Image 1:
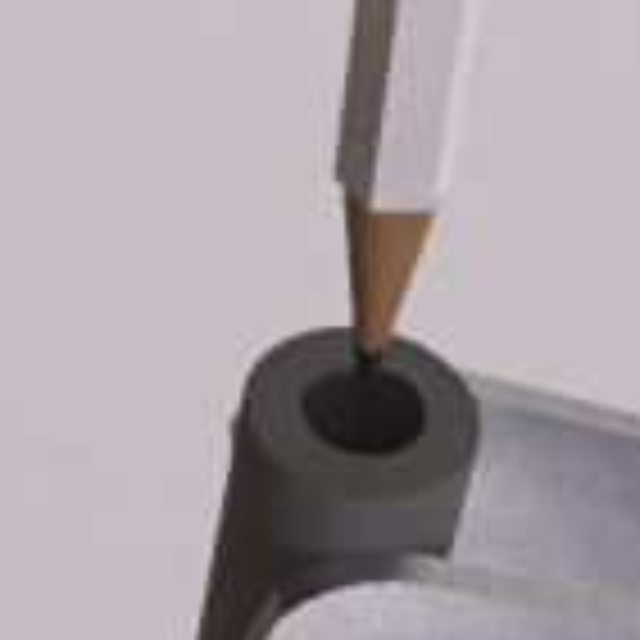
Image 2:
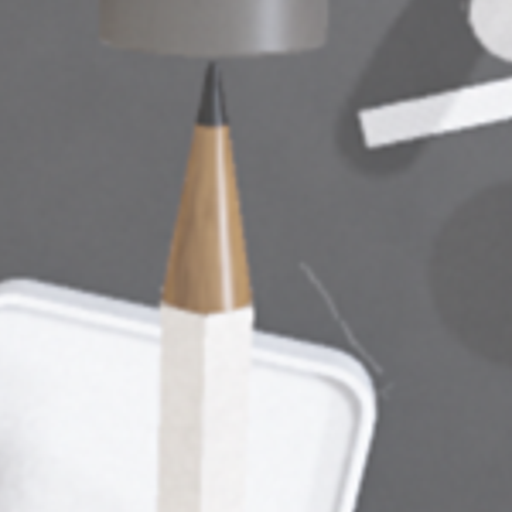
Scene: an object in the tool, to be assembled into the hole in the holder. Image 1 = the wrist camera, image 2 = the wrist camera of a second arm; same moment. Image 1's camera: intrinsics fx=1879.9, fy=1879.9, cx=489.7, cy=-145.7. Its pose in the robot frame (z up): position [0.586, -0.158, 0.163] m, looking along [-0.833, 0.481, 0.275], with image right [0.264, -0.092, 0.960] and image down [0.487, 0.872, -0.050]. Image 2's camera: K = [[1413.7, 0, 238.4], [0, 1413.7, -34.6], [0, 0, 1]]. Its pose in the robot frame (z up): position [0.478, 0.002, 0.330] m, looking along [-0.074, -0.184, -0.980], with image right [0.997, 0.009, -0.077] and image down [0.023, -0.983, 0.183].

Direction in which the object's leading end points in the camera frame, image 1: [-0.14, 0.88, 0.45]
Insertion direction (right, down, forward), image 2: [0.02, -1.00, -0.07]
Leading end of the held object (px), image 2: (213, 64)
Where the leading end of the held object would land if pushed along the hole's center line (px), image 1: (359, 408)
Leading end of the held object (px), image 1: (363, 389)
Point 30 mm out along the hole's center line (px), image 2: (207, 340)
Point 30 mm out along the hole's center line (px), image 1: (423, 144)
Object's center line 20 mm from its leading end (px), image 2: (207, 260)
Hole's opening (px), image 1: (363, 407)
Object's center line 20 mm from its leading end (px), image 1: (388, 213)
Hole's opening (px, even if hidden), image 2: (212, 41)
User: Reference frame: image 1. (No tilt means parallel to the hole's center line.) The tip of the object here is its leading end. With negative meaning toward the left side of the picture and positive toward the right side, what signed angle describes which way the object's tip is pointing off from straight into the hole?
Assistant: +3.5°
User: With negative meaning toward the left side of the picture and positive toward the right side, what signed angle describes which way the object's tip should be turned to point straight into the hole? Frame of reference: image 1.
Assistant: -3.5°
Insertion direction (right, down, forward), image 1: [-0.20, 0.87, 0.45]
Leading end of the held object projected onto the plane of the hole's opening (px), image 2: (213, 40)
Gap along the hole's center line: 2.4 mm
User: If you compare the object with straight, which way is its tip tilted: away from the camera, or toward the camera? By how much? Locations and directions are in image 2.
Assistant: Toward the camera, 3.4 degrees
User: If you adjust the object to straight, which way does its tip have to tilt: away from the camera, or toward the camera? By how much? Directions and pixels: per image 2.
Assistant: Away from the camera, 3.4 degrees
